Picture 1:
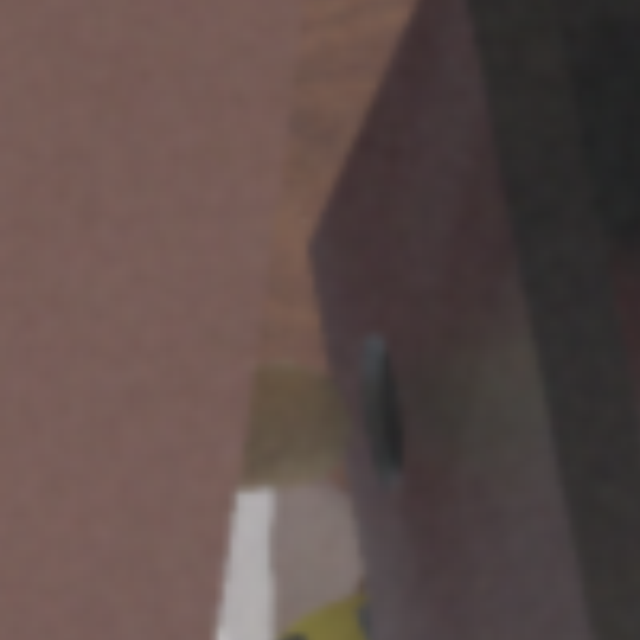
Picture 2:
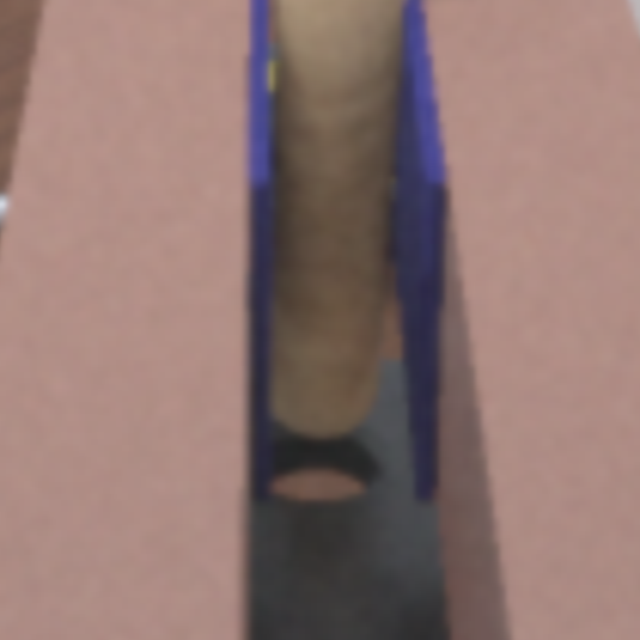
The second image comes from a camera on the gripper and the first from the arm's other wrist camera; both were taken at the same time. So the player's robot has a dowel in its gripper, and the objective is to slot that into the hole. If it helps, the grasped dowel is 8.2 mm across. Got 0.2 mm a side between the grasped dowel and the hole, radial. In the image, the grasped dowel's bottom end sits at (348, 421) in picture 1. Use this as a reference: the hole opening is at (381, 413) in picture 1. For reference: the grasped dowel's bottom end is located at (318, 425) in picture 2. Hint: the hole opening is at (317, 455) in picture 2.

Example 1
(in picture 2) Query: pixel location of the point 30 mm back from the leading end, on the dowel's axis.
(339, 50)

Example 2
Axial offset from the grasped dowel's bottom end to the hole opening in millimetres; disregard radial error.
2.1 mm

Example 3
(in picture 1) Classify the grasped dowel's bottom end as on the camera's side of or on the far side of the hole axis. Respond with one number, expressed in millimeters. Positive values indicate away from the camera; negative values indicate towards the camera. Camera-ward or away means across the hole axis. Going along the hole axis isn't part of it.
0.6

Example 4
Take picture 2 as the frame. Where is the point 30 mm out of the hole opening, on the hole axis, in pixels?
(318, 80)

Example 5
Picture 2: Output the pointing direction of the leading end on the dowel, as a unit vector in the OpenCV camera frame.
[-0.03, 0.86, 0.51]

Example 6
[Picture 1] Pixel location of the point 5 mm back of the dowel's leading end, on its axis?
(272, 426)

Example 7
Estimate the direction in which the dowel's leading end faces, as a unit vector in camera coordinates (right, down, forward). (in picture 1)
[1.00, -0.07, 0.07]

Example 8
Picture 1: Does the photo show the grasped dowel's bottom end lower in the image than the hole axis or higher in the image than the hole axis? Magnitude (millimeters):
Lower, 0.3 mm

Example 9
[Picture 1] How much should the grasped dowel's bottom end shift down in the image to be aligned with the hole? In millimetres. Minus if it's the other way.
-0.3

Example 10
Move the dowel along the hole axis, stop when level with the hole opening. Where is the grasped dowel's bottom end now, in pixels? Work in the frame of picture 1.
(379, 418)

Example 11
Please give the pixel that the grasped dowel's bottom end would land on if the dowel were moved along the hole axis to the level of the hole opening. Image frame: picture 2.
(318, 449)

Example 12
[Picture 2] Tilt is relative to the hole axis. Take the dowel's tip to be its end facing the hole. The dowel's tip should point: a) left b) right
b

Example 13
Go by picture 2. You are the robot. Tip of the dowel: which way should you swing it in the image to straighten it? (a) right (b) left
a
